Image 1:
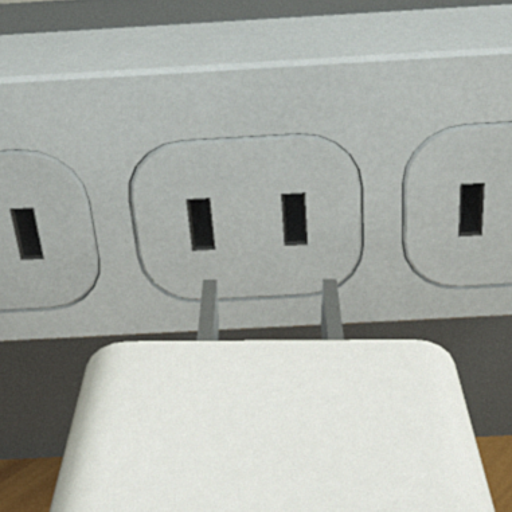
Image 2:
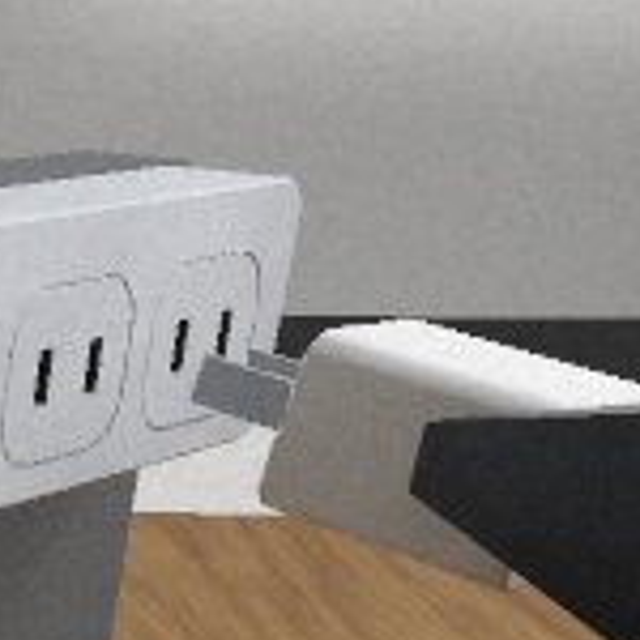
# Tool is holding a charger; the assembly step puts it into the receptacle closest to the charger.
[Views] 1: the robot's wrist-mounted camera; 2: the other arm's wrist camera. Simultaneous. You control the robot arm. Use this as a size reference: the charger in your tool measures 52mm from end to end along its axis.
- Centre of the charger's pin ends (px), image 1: (269,299)
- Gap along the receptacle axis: 22.2 mm
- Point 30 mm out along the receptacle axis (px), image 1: (239,366)
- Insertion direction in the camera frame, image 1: [0.00, -0.40, 0.92]

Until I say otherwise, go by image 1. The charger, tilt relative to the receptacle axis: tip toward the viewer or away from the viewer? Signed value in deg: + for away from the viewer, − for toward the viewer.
-7

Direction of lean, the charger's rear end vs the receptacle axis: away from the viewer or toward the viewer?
Away
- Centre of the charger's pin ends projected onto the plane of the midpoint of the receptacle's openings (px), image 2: (83,350)

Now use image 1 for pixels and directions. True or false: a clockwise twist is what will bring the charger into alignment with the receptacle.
False

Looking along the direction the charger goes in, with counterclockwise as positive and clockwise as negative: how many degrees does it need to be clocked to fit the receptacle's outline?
3°
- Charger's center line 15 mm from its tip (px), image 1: (270,408)
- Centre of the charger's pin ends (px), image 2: (222,374)
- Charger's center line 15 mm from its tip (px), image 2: (319,405)
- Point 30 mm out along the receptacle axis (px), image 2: (258,405)
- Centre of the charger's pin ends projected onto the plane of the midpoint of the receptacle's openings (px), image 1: (270,203)
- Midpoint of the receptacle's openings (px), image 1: (247,222)

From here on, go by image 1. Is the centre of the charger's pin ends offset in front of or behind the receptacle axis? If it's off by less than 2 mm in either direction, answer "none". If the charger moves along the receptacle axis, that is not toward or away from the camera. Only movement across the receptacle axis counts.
In front
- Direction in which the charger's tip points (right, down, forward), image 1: [-0.01, -0.52, 0.86]
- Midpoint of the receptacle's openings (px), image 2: (68,372)

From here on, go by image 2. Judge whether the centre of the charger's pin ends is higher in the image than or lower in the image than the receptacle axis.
Higher

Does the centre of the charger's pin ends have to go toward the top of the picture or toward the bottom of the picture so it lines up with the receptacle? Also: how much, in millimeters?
3.2 mm down
